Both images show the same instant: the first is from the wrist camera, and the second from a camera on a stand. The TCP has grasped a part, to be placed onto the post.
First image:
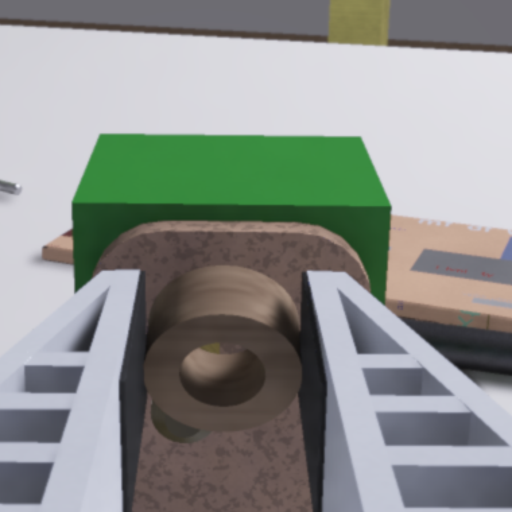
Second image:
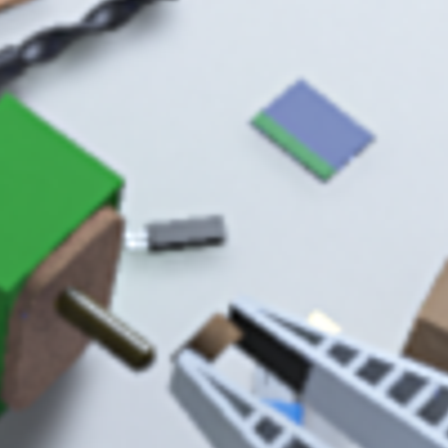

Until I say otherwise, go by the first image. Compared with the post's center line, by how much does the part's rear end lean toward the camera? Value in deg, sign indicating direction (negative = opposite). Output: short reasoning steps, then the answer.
If it were straight, the part would be seen about 24° from end-on
It's seen about 40° from end-on
Its rear end leans 40 - 24 = 16° away from the camera, so its leading end points toward the camera
Final answer: -16
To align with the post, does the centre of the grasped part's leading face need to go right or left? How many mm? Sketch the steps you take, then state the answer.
Leading end at (223, 323), post at (184, 420)
Gap along the axis ≈ 8.2 mm
Pushed straight on, it lands at (223, 297)
Its miss has a component of 34.5 px right
Scale that way ≈ 7.85 px/mm
Offset = 34.5 / 7.85 = 4.4 mm
Final answer: left, 4.4 mm
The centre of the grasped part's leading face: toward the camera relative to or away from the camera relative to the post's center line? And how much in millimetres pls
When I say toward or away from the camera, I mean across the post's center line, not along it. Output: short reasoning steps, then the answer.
The first image: leading end at (223, 323), post at (184, 420)
The second image: leading end at (194, 334), post at (150, 364)
Let g be the gap along the axis, d the offset away from the first image's camera, and s the offset to the right in the first image
s ≈ 4.4 mm
In the first image it looks -11.6 mm out along the axis: 0.48 g + 0.88 d - 0.03 s = -11.6
In the second image it looks 4.6 mm out along the axis: 0.96 g + 0.22 d + 0.14 s = 4.6
Solving: g = 8.2 mm, d = -17.5 mm
Final answer: toward, 17.5 mm
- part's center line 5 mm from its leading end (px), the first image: (223, 351)
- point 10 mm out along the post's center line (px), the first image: (181, 460)
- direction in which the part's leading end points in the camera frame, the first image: [0.03, -0.59, 0.80]
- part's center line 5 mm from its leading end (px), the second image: (207, 348)
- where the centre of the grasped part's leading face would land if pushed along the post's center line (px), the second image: (170, 316)
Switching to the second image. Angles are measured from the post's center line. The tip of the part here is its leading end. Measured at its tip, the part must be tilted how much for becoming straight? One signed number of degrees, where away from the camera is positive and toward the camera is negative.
+14°
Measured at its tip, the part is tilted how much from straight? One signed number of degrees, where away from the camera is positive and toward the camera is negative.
-14°
